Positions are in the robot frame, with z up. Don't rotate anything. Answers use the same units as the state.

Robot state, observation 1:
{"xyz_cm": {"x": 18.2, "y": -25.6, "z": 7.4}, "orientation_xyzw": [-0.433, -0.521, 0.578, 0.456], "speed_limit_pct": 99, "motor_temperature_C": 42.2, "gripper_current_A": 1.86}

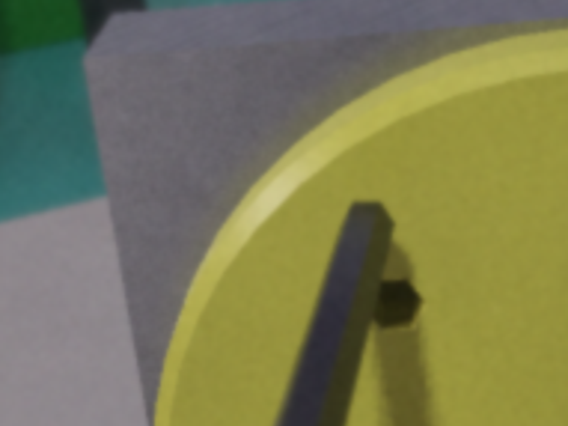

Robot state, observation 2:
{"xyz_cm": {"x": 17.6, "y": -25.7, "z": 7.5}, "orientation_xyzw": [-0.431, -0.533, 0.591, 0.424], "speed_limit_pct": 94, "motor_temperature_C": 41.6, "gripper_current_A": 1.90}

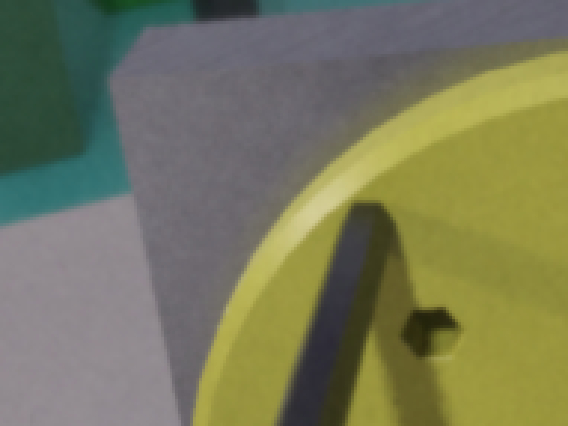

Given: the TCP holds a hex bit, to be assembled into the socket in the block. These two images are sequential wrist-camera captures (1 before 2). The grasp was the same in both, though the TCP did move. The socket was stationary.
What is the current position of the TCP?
{"x": 17.6, "y": -25.7, "z": 7.5}
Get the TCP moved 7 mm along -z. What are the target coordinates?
{"x": 17.6, "y": -25.7, "z": 6.8}
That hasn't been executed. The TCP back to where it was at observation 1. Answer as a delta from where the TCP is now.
{"x": 0.6, "y": 0.1, "z": -0.1}
